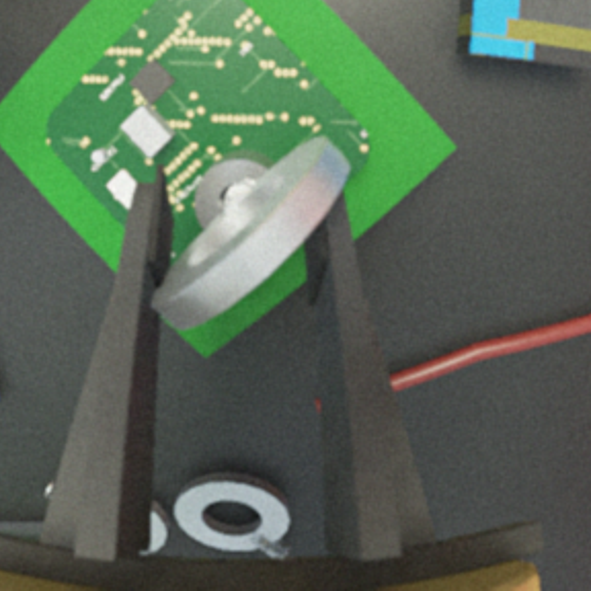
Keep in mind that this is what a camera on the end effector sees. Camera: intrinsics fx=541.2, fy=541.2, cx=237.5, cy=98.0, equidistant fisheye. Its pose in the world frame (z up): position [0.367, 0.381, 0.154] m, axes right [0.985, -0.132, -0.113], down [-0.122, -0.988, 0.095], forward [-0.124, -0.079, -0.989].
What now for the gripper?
Tilt the held eye bolt's back end 3.4 degrees left and 7.3 degrees away from the camera, pivoting on its leading end. Move the held eye bolt 0.0013 m left and 0.0020 m away from the camera. Then guide it straight in.

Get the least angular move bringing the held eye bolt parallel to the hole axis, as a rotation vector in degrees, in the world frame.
[5, -6, 0]

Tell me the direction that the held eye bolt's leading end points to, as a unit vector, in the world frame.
[-0.11, -0.09, -0.99]

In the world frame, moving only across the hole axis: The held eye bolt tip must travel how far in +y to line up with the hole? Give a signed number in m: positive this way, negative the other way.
-0.0012

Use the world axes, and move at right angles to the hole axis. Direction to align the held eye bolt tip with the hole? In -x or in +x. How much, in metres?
-x, 0.0021 m
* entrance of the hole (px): (239, 204)
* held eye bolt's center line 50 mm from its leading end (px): (247, 260)
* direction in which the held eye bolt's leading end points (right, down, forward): [0.02, 0.01, 1.00]
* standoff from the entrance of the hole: 0.0007 m
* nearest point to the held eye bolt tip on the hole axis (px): (239, 205)
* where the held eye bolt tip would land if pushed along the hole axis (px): (247, 198)
